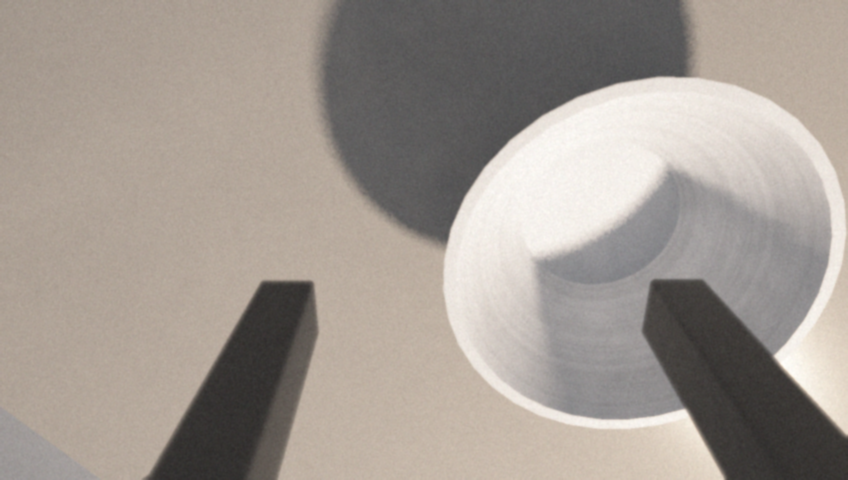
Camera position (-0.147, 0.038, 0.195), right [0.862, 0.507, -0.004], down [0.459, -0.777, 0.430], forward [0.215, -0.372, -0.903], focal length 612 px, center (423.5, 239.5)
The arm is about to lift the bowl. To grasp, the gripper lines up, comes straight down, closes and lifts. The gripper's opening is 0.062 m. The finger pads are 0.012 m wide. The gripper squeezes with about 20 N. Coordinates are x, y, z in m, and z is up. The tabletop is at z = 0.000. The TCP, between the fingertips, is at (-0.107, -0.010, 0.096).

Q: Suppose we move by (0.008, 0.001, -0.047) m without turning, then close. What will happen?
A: The fingers miss it, and close on air.

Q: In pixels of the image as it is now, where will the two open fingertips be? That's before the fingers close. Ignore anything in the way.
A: (374, 223) and (614, 222)

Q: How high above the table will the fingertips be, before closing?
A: 0.049 m
